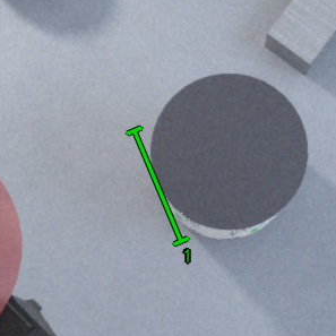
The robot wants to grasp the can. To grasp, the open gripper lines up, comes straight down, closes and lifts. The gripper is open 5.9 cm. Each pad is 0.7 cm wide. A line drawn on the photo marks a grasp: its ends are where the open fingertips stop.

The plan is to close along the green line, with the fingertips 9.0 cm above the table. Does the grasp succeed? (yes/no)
no
